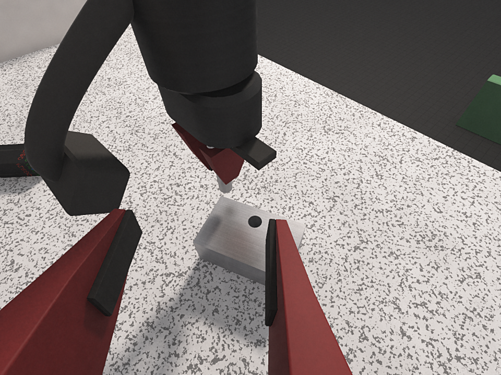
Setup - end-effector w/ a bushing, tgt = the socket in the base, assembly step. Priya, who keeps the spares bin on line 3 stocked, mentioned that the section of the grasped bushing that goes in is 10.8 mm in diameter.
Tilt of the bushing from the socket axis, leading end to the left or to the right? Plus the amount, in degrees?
Unclear from this view: somewhere between 17° left and 17° right. I'd look again from closer, or from another side.
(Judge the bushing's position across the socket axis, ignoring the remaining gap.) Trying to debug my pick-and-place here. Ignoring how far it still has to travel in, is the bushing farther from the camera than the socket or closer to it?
Farther
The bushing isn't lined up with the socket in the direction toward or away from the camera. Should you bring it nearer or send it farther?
Nearer
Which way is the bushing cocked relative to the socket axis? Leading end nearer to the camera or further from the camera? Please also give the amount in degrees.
Hard to tell from this view: somewhere between 24° nearer and 10° further. A closer look or another angle would help.
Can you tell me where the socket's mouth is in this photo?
(254, 221)
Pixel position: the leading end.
(225, 187)
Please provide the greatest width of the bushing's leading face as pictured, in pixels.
13
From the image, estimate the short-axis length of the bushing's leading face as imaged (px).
10
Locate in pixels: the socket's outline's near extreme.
(255, 227)
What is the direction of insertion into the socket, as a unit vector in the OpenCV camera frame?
[0.03, 0.61, 0.79]
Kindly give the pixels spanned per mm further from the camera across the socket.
1.1
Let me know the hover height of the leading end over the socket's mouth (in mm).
16.8
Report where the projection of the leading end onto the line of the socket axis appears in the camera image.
(254, 210)
